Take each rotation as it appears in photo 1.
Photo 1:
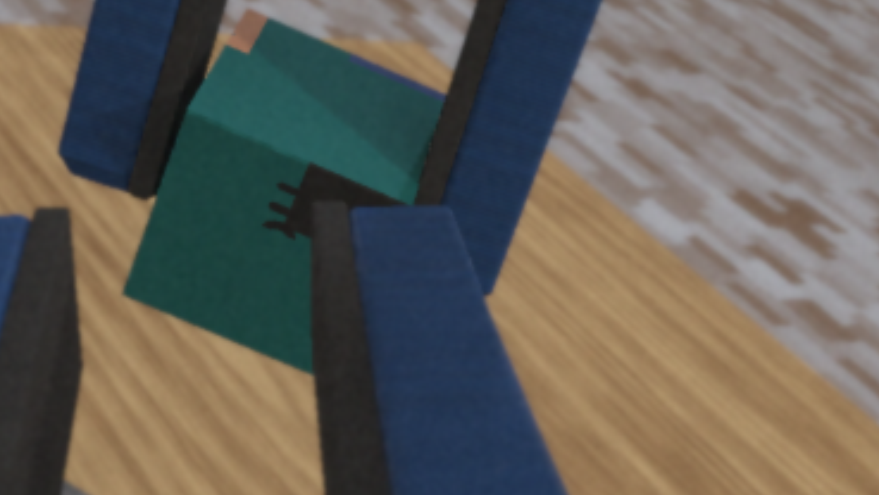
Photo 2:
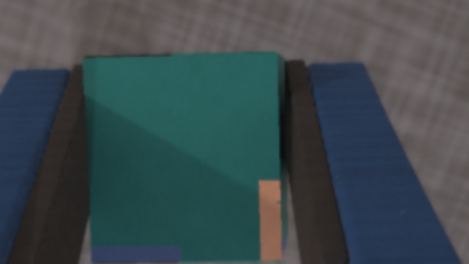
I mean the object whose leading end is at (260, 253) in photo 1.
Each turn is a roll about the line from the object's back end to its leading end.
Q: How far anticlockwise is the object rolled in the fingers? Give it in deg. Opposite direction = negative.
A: -6
